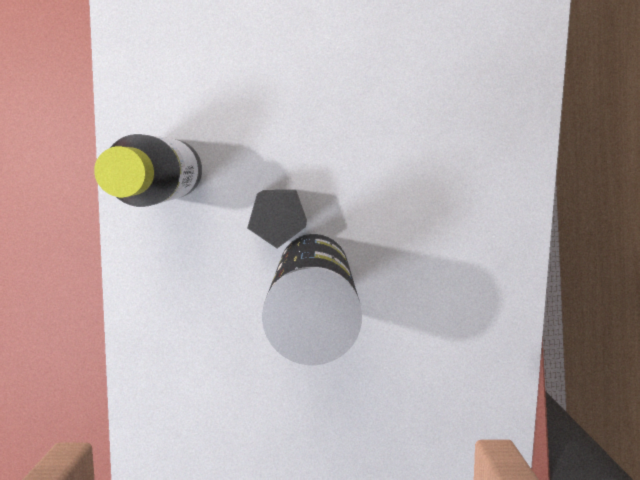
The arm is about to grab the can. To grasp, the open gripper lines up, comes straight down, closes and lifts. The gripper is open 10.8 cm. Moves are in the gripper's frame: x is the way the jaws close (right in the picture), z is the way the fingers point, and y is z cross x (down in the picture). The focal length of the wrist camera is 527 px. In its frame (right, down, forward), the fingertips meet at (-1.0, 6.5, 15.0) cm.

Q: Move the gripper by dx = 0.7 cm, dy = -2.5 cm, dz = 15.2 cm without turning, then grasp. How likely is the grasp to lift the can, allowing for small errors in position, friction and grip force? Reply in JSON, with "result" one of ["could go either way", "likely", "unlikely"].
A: {"result": "could go either way"}

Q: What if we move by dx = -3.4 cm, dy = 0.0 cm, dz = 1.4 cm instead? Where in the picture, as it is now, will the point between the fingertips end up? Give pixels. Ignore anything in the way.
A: (177, 442)

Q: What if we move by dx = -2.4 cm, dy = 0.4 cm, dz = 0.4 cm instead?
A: (203, 474)

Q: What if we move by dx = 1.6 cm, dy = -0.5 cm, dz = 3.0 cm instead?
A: (335, 401)

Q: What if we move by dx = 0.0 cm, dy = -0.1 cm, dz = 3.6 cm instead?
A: (290, 407)

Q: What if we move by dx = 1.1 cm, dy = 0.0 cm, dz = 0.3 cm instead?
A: (321, 461)

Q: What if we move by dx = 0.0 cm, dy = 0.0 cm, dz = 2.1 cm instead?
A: (288, 430)

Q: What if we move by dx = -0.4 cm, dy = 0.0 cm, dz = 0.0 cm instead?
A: (270, 468)

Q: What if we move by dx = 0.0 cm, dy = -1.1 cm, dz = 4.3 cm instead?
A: (291, 372)
